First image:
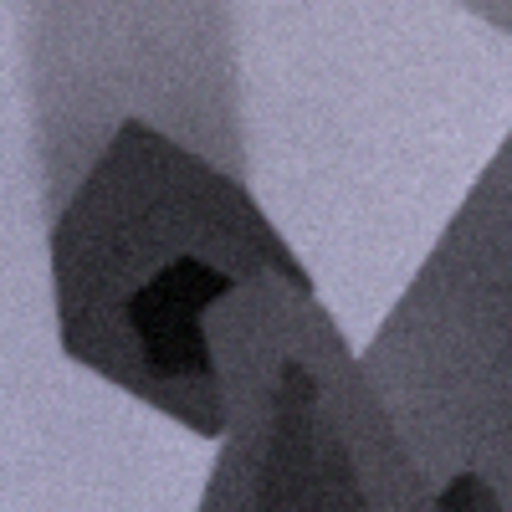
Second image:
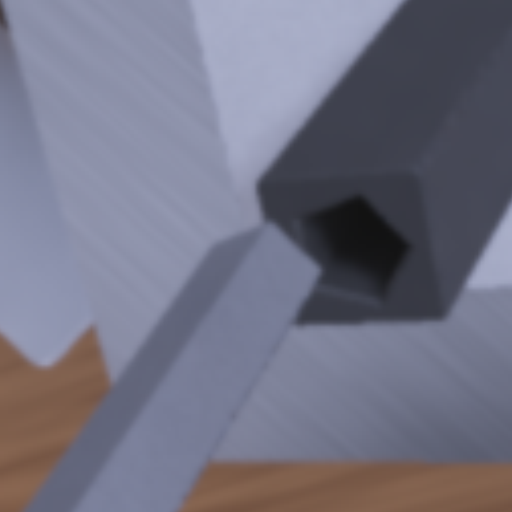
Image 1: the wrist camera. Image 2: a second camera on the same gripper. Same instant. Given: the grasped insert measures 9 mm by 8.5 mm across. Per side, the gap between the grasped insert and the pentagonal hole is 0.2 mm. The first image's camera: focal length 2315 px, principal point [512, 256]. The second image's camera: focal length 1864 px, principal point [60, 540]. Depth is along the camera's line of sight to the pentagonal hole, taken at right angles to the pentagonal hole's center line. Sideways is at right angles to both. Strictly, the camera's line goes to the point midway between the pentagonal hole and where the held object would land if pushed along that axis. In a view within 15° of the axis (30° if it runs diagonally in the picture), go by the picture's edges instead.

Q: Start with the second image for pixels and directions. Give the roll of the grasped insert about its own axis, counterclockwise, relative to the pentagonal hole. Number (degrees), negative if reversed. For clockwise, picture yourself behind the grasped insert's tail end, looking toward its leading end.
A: -1
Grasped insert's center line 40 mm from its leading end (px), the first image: [316, 464]
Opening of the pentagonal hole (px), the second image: [350, 251]
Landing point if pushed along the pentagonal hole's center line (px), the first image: [251, 304]
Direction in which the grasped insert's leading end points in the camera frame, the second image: [0.40, -0.60, 0.69]
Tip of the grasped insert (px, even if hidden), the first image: [264, 329]
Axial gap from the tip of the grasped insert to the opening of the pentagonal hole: 9.4 mm
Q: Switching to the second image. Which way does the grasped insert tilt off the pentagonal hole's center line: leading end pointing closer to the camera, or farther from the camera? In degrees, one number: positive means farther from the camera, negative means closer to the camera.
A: -1
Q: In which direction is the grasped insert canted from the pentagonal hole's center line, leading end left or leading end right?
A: Left
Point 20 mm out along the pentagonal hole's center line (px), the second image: [267, 372]
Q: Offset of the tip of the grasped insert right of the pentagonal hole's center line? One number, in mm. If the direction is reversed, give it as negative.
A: -4.6
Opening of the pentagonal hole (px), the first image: [189, 317]
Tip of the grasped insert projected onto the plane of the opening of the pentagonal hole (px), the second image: [306, 216]
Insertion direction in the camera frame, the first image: [-0.21, -0.17, 0.96]
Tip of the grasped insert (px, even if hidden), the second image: [267, 269]
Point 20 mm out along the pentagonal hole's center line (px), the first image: [213, 375]
